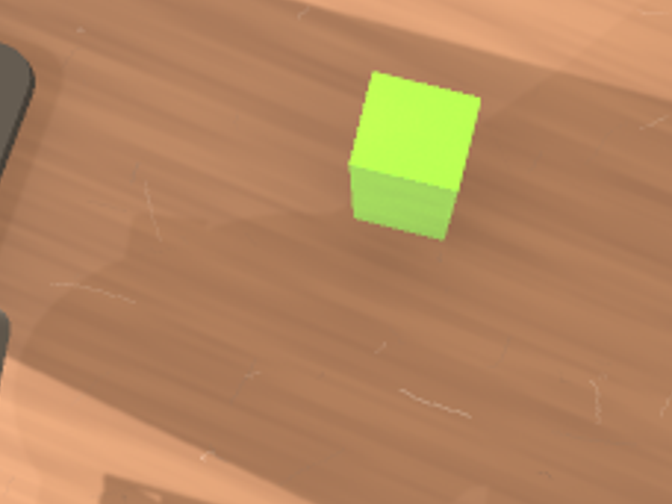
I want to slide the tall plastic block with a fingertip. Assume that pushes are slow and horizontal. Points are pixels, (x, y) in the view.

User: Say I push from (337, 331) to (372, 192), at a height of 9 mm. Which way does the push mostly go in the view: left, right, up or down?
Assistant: up

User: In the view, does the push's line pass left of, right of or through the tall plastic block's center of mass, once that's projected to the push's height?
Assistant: Left of it

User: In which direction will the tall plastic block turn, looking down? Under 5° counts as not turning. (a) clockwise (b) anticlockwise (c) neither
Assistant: a
